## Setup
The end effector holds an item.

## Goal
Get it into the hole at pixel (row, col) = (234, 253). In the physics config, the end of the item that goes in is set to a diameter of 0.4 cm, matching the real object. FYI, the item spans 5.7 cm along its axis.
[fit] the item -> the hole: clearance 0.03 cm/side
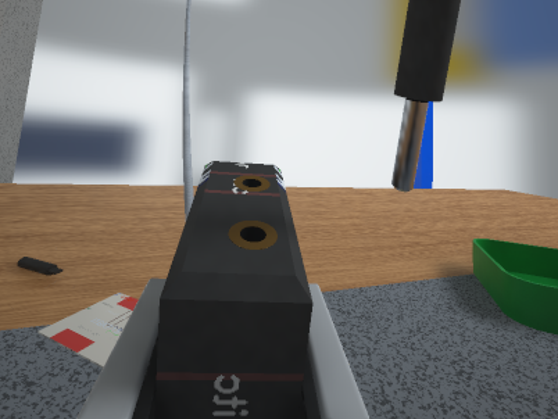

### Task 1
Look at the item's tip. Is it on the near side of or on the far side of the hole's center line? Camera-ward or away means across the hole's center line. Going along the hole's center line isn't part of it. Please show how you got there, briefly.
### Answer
Tip at [401, 188], hole at [253, 234]
Gap along the axis ≈ 7.3 mm
Pushed straight in, it lands at [395, 223]
Its miss has a component of 41.7 px to the far side
Scale that way ≈ 2.94 px/mm
Offset = 41.7 / 2.94 = 14.2 mm
=> Far side

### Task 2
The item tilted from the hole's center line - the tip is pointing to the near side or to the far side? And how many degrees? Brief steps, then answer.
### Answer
If it were straight, the item would be seen about 68° from end-on
It's seen about 68° from end-on
Its rear end leans 68 - 68 = 0°
=> 0°
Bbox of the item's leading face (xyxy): [393, 185, 409, 191]
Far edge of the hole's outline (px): [256, 227]
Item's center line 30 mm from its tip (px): [428, 30]
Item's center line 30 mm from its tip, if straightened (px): [428, 30]
